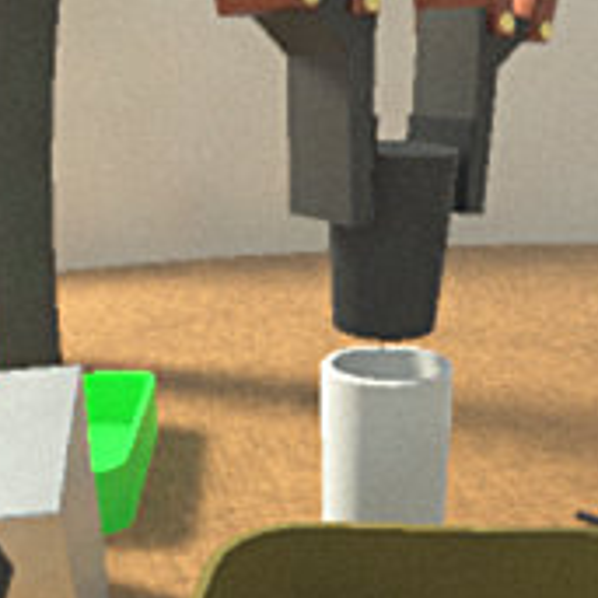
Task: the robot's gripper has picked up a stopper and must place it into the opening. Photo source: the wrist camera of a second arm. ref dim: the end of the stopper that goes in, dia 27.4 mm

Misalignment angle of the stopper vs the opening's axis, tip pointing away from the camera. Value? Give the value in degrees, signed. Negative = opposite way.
5

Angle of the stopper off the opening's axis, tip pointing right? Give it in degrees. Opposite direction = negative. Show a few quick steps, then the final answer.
Tip at x=383, y=324
30 mm back along its center line: x=390, y=199
If it were straight, that would be at x=387, y=198
The difference has a component of 3.5 px right
At about 4.39 px/mm, that's 3.5 / 4.39 = 0.8 mm
Its upper end leans asin(0.8 / 30) = 2° that way, so its tip points left
=> -2

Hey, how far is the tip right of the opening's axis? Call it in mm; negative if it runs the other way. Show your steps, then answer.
Tip at x=383, y=324, opening at x=388, y=363
Gap along the axis ≈ 9.4 mm
Pushed straight in, it lands at x=382, y=361
Its miss has a component of 5.3 px left
Scale that way ≈ 4.16 px/mm
Offset = 5.3 / 4.16 = 1.3 mm
=> -1.3
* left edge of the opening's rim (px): x=330, y=361
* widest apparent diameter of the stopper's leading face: 103 px
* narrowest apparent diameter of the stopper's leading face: 34 px
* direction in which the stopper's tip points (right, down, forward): [-0.06, 0.90, 0.43]
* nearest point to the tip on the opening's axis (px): x=389, y=325
